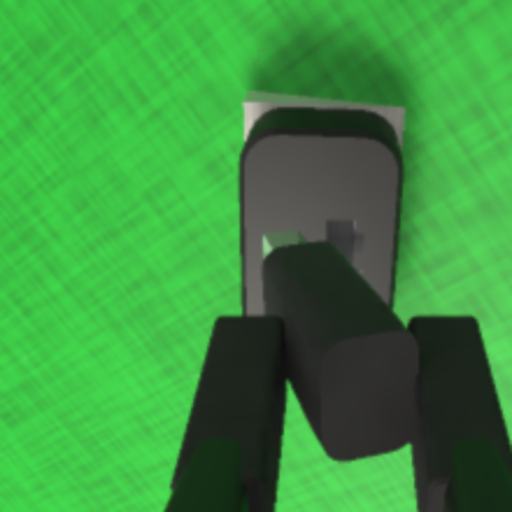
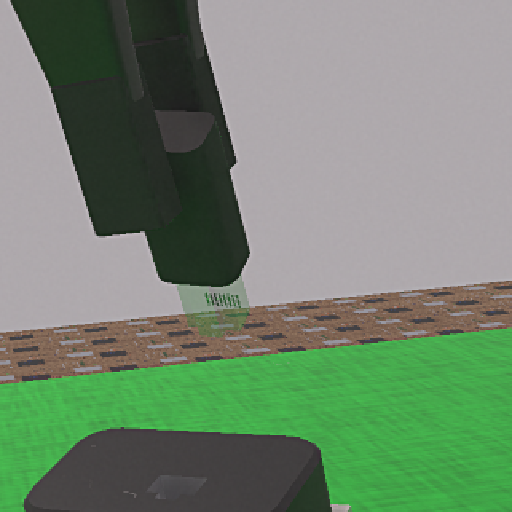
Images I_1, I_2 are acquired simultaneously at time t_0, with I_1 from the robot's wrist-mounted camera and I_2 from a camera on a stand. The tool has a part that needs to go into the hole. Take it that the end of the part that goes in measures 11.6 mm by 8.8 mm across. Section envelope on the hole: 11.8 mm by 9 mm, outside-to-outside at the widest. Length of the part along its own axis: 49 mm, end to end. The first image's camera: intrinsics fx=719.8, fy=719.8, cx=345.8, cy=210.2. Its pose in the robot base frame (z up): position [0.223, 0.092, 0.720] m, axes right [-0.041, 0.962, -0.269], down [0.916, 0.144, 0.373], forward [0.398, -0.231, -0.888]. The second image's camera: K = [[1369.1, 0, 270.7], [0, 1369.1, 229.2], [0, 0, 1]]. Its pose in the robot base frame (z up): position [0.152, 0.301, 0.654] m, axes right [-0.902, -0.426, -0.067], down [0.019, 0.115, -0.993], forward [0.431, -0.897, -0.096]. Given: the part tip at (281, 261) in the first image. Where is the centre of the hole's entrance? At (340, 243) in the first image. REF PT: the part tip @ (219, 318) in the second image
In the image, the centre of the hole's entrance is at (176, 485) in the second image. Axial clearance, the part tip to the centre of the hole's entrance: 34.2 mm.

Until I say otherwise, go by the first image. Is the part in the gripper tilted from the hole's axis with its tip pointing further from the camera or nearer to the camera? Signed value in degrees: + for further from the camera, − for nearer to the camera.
8
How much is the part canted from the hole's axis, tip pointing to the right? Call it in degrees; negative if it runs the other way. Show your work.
Tip at (281, 261)
30 mm back along its center line: (327, 332)
If it were straight, that would be at (265, 356)
The difference has a component of 60.5 px to the right
At about 6.88 px/mm, that's 60.5 / 6.88 = 8.8 mm
Its back end leans asin(8.8 / 30) = 17° that way, so its tip points to the left
=> -17
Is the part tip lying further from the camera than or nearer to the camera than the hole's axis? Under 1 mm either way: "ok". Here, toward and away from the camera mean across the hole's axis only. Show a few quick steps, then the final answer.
The first image: tip at (281, 261), hole at (340, 243)
The second image: tip at (219, 318), hole at (176, 485)
Let g be the gap along the axis, d the offset away from the first image's camera, and s the offset to the right in the first image
s ≈ -11.7 mm
In the first image it looks 3.5 mm out along the axis: 0.44 g + 0.9 d + 0.07 s = 3.5
In the second image it looks 31.0 mm out along the axis: 0.87 g + 0.29 d - 0.39 s = 31.0
Solving: g = 34.4 mm, d = -12.0 mm
=> Nearer
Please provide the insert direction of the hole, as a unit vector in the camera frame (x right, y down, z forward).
[0.00, -0.40, 0.92]
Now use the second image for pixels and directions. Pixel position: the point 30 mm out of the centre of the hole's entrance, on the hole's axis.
(147, 360)
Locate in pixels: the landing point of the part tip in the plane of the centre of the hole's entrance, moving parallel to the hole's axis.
(250, 461)
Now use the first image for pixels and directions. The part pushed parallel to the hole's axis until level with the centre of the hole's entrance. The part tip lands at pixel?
(293, 191)
